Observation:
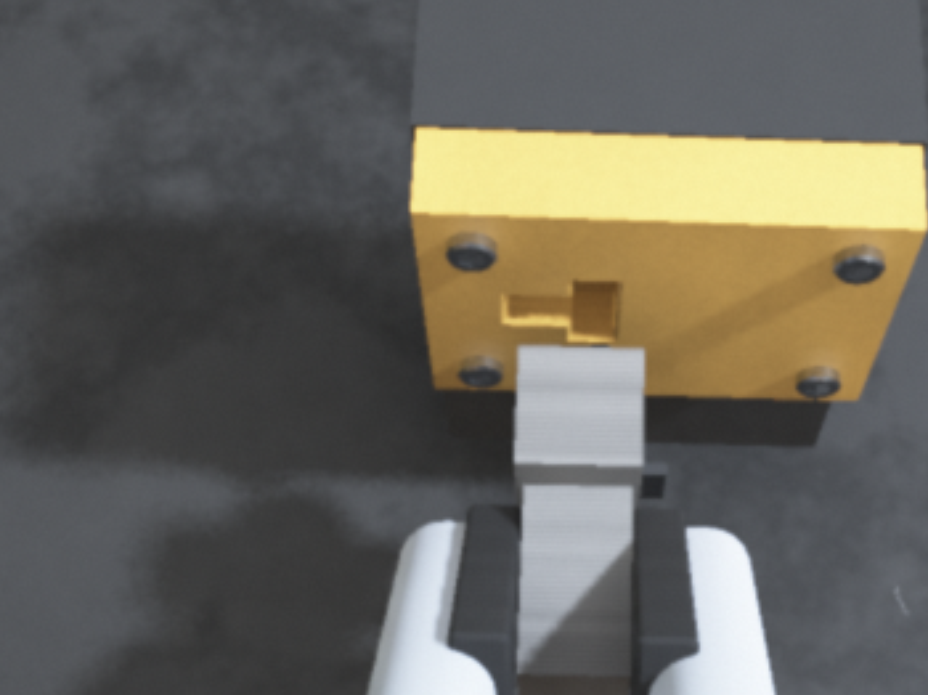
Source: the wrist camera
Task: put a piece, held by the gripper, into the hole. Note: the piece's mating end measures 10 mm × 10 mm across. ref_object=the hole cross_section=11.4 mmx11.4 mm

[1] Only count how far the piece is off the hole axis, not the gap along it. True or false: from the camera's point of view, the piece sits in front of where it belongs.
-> False
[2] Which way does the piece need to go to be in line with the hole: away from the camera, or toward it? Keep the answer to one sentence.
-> It needs to go toward the camera.
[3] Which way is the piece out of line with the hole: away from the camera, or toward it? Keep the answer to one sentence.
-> It is out of line away from the camera.
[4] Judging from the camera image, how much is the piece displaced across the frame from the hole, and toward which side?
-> 2.2 mm toward the right
